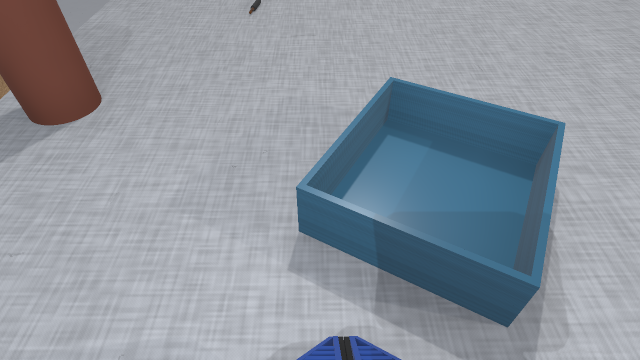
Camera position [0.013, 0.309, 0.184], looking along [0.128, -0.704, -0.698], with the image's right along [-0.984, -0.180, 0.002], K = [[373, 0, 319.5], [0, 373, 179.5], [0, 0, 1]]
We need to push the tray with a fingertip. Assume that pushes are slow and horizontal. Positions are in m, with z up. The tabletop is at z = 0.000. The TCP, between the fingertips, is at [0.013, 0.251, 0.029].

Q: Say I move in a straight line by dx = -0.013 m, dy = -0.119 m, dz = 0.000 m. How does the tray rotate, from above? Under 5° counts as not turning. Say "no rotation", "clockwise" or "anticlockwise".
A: clockwise

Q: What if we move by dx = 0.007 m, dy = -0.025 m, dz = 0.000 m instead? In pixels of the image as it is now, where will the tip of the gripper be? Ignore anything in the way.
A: [335, 297]
